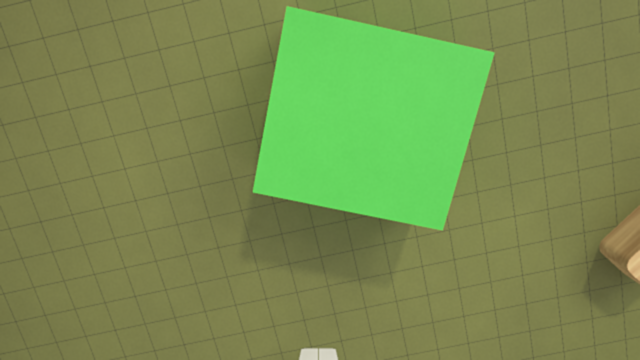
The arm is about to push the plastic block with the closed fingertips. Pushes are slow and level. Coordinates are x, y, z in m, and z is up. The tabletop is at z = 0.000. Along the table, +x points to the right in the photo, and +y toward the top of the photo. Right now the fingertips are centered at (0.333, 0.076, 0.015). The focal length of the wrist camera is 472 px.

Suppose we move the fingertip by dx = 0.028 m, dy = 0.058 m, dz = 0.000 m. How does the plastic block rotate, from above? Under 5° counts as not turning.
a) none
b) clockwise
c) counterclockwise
c

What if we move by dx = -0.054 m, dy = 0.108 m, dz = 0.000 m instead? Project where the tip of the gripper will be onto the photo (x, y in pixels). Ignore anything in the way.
(114, 1)

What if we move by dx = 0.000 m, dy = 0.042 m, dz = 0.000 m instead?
(318, 234)
